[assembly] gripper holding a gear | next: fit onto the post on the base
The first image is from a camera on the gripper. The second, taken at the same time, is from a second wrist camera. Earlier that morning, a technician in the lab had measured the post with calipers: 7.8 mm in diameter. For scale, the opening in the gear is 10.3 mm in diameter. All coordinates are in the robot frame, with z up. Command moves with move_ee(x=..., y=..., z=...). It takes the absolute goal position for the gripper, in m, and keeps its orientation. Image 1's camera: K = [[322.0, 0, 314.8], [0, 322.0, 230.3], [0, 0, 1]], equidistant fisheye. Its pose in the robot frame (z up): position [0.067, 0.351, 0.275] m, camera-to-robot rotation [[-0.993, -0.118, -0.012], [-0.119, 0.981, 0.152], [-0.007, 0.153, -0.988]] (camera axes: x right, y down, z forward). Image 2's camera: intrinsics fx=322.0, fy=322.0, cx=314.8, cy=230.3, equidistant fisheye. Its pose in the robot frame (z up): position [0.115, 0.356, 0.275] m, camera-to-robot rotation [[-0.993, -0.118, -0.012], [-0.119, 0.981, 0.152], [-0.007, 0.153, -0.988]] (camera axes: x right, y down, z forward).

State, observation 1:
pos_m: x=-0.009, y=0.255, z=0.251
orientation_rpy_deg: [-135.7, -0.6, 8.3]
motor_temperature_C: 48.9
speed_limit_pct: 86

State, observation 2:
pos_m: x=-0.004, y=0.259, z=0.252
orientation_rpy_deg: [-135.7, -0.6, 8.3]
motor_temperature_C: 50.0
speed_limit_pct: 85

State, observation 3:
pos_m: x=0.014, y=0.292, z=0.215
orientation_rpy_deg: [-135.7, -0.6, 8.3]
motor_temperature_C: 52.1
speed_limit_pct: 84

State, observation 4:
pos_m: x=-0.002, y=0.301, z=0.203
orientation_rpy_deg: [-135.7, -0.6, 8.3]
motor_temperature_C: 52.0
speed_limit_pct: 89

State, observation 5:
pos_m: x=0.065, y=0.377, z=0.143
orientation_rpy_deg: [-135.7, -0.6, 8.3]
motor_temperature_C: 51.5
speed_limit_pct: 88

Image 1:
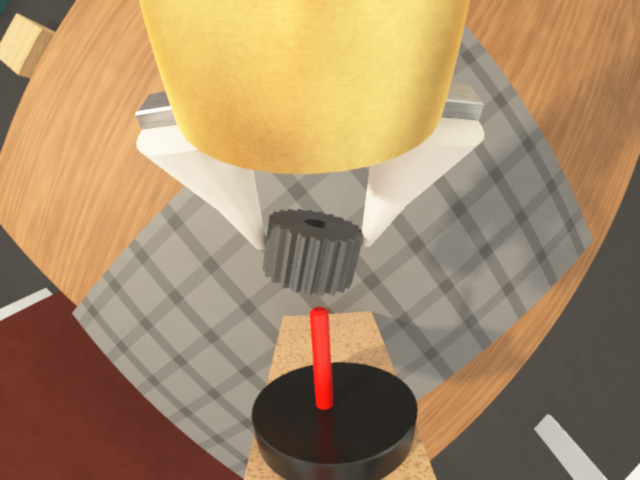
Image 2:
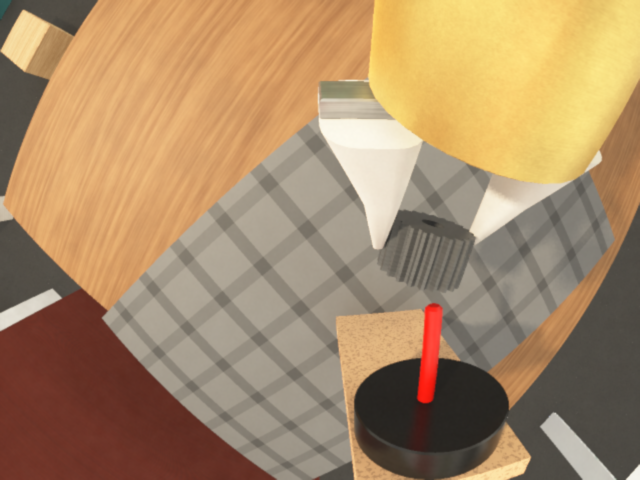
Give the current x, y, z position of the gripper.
x=0.065, y=0.377, z=0.143
